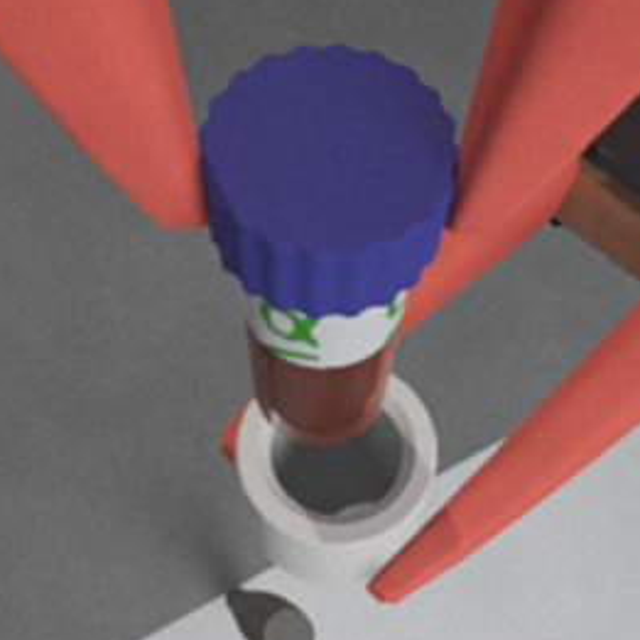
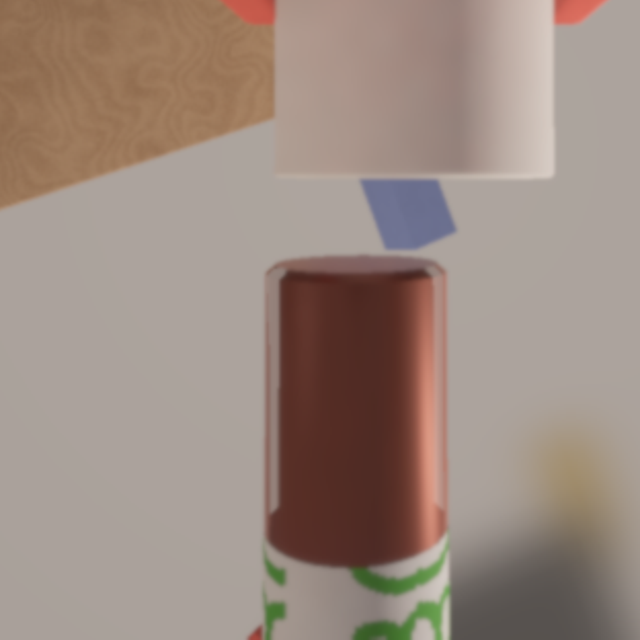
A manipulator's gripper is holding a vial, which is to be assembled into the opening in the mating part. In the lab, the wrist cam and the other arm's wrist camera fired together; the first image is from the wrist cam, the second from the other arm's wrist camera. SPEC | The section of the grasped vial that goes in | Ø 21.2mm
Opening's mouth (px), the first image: (336, 446)
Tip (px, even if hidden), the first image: (320, 385)
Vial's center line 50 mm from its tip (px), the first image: (326, 204)
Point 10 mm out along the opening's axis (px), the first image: (338, 425)
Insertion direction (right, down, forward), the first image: [-0.02, 0.43, 0.90]
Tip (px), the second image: (356, 262)
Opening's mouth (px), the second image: (413, 177)
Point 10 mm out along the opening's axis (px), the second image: (413, 260)
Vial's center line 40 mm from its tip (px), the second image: (356, 611)
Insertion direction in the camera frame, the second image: [0.00, -1.00, 0.04]
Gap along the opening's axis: 10.0 mm
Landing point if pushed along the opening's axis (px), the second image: (356, 177)
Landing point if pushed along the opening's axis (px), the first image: (319, 409)
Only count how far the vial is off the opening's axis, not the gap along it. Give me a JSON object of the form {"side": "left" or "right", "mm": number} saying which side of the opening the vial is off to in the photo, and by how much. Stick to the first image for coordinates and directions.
{"side": "left", "mm": 3.2}
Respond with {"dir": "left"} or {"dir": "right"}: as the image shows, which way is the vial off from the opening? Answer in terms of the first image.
{"dir": "left"}
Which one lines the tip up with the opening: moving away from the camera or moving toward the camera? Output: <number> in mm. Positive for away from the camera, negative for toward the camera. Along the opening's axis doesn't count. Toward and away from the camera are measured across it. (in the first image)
-6.6
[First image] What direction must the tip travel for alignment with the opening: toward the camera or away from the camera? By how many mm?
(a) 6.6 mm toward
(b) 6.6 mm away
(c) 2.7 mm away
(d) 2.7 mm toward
a
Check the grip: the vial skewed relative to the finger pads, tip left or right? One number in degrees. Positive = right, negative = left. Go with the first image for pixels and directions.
0
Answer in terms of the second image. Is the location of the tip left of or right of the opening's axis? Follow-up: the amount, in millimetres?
Left, 6.8 mm
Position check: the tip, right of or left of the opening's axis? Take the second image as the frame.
Left
